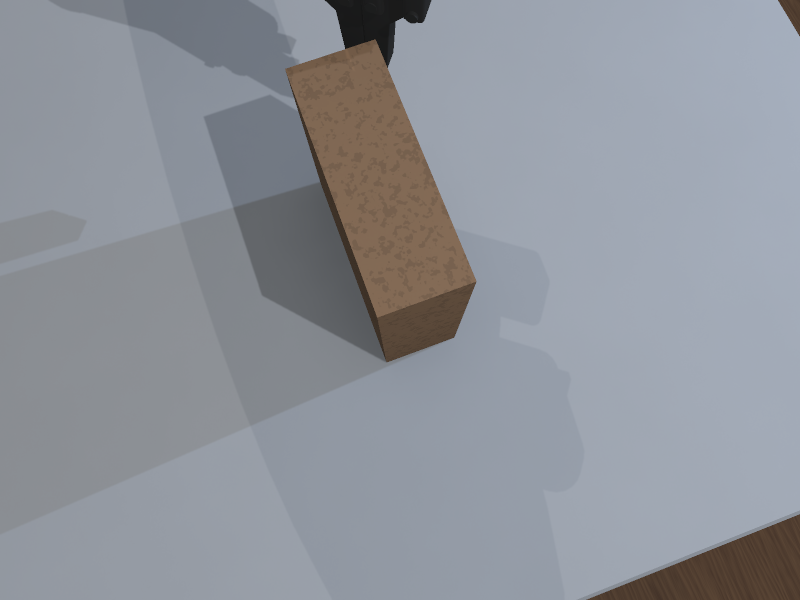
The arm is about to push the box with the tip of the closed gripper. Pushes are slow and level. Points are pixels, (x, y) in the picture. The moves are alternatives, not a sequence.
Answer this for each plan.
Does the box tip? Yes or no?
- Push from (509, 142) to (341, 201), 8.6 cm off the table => Yes
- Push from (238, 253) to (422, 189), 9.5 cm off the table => Yes
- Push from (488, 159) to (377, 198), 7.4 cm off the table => Yes
